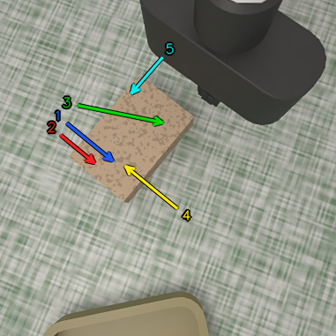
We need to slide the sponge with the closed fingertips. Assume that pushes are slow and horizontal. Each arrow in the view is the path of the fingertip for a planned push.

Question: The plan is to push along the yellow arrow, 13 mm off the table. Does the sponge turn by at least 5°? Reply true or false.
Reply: true
